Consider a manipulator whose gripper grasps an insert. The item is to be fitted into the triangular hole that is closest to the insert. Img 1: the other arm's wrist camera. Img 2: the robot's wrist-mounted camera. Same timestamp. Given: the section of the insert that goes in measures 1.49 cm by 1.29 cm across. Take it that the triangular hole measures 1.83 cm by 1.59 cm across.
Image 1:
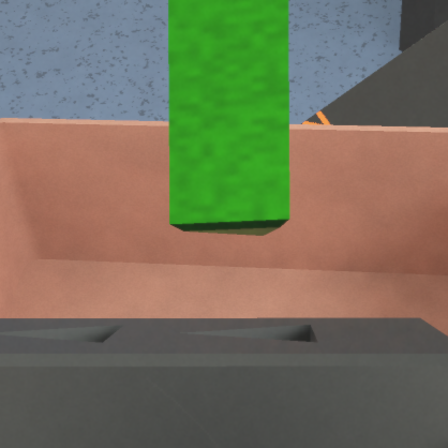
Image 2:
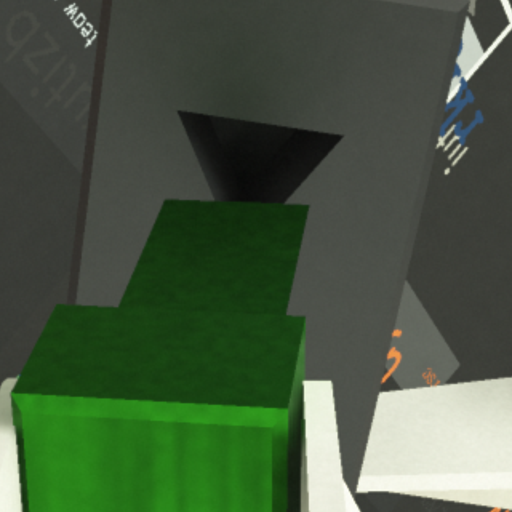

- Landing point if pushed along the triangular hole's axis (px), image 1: (242, 332)
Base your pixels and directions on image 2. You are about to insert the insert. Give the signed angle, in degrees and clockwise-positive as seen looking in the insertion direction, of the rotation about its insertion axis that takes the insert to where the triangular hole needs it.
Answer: +9°
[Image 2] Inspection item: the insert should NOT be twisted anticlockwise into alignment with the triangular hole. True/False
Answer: True
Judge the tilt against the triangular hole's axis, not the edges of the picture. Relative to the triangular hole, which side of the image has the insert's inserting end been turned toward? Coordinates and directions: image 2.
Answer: Right
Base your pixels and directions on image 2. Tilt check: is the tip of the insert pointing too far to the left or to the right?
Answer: right
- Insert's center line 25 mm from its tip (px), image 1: (241, 19)
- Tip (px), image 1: (242, 231)
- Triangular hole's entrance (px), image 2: (252, 168)
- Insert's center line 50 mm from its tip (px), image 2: (157, 499)
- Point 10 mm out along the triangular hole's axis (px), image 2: (251, 203)
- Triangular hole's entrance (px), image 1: (269, 332)
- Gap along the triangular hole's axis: 12 mm
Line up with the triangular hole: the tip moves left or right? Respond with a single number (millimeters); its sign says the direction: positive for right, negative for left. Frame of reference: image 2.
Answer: 1
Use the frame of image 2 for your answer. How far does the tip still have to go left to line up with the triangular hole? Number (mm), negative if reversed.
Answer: -1
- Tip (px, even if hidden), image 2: (238, 237)
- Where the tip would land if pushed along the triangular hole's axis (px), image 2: (240, 193)
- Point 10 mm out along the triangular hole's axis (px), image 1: (269, 248)
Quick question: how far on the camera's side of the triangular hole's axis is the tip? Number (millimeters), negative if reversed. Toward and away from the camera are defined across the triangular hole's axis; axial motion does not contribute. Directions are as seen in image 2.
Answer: -3
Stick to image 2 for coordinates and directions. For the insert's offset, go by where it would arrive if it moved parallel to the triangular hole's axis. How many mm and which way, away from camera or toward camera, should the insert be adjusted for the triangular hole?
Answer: 3 mm toward the camera.
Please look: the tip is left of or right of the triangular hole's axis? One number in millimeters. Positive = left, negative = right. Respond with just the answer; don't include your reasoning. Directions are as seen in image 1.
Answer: 3
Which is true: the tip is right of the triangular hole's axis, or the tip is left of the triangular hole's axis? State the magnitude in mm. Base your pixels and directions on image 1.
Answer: Left, 3 mm
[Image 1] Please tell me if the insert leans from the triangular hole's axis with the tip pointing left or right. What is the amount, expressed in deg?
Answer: 0°
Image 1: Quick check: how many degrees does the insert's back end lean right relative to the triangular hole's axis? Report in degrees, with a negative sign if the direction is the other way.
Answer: 0
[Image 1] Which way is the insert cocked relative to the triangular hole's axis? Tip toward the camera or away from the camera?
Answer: Toward
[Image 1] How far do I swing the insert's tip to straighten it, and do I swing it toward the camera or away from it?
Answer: 6°, away from the camera
